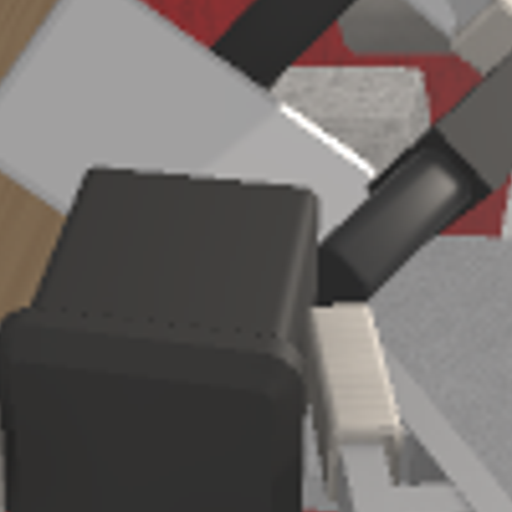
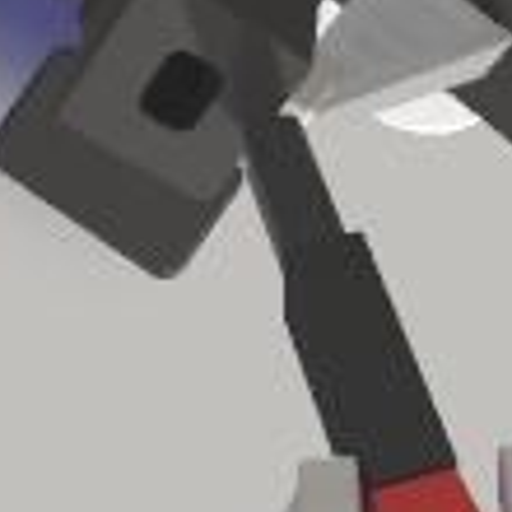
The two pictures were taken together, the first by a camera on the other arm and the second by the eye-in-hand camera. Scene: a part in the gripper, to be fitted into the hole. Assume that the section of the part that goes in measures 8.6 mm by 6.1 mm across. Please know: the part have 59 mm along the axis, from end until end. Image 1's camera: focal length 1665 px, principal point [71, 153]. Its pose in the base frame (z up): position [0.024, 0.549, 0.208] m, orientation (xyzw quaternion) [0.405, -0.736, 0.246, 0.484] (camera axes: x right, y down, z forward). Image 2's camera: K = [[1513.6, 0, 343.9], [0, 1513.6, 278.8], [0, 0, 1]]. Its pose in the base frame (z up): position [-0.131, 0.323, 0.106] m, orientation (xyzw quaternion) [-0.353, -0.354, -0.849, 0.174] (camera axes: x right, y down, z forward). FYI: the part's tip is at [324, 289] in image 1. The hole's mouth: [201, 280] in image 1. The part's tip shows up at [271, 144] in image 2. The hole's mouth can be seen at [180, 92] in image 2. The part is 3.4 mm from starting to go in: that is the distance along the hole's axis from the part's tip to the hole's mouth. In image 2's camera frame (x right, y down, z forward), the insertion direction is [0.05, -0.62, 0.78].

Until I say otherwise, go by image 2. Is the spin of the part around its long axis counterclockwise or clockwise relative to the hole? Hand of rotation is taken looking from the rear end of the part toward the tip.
Counterclockwise

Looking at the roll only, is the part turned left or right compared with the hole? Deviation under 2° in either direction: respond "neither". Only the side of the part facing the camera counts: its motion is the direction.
Left

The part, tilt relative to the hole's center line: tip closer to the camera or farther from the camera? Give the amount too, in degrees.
Closer, 10°

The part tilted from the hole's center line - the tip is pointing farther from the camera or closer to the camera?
Closer

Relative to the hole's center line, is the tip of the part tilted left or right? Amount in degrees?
Left, 23°

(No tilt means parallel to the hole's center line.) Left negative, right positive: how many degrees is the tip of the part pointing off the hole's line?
-23°

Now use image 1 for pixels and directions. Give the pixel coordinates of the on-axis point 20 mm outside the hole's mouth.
[239, 148]

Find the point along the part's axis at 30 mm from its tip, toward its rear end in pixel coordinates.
[492, 126]

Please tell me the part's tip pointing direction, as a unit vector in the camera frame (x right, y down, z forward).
[-0.63, 0.46, -0.63]

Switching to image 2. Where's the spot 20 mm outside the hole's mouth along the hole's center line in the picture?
[151, 207]

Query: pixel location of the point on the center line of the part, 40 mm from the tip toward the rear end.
[399, 477]

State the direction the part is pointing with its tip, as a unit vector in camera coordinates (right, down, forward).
[-0.30, -0.76, 0.57]

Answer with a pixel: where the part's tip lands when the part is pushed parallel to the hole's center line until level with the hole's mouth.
[274, 125]

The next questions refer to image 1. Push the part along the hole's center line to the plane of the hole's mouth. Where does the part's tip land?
[319, 315]
